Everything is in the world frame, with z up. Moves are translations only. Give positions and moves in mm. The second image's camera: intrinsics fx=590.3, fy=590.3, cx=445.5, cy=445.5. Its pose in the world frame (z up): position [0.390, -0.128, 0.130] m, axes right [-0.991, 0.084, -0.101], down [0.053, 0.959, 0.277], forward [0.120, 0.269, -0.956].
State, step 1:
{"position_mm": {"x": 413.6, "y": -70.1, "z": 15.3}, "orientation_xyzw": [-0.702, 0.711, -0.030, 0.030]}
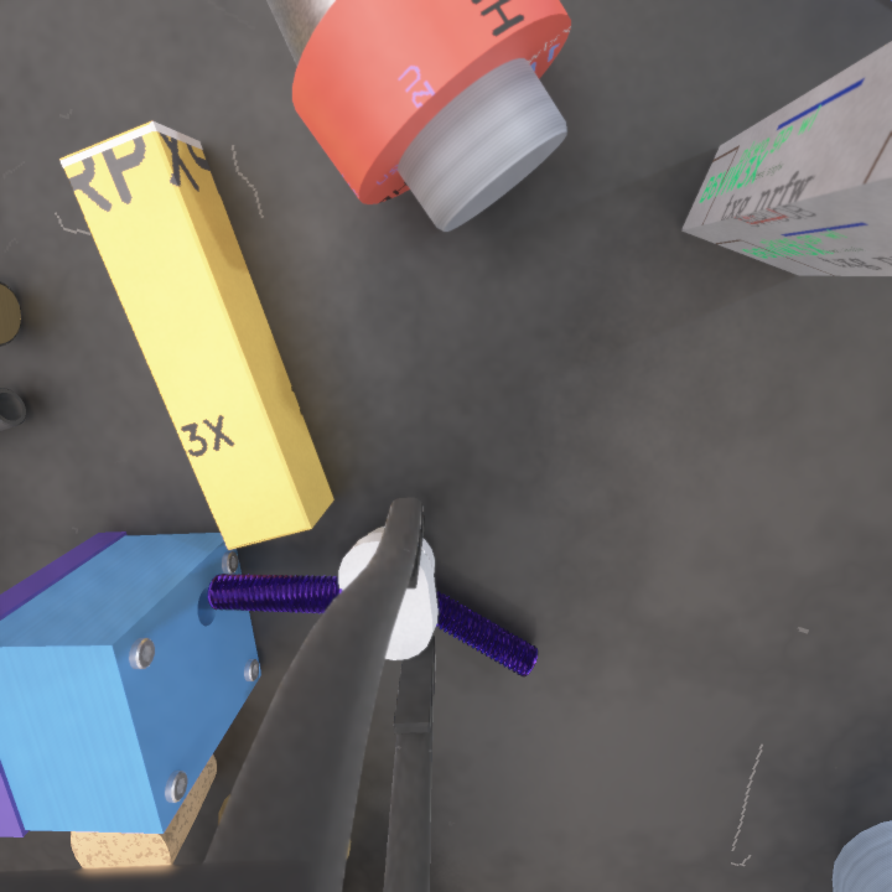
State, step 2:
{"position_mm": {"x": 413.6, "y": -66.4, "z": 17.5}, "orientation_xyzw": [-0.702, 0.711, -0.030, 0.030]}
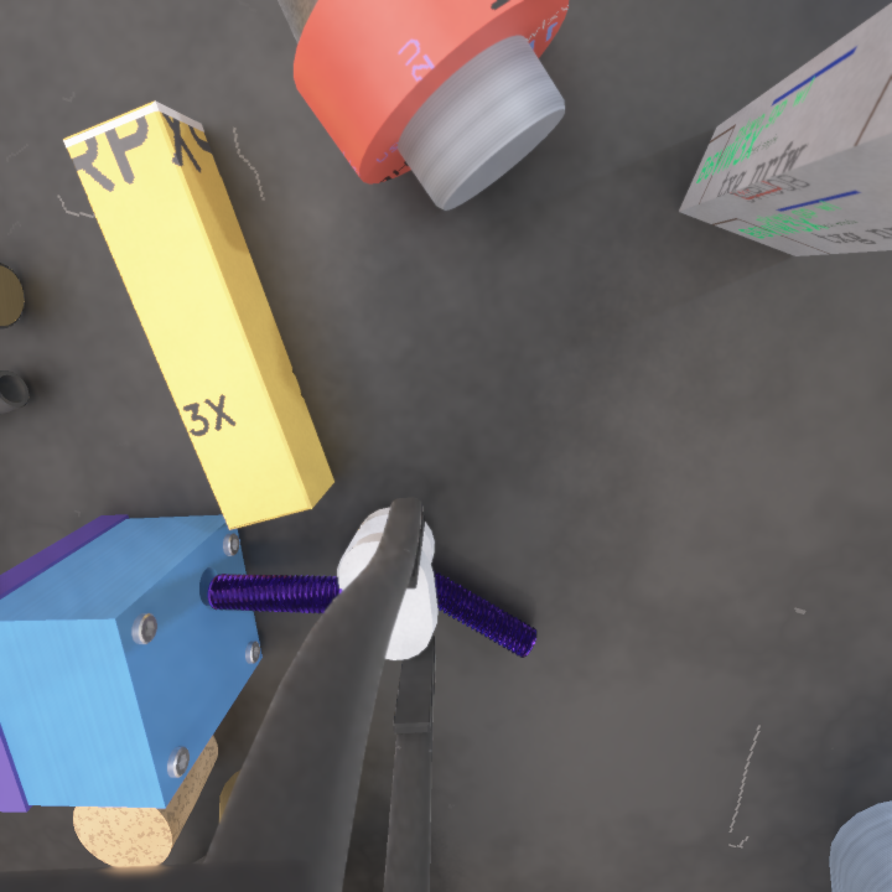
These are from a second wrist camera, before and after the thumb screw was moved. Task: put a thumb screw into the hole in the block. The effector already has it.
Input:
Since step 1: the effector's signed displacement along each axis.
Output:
{"x": 0.0, "y": 3.7, "z": 2.2}
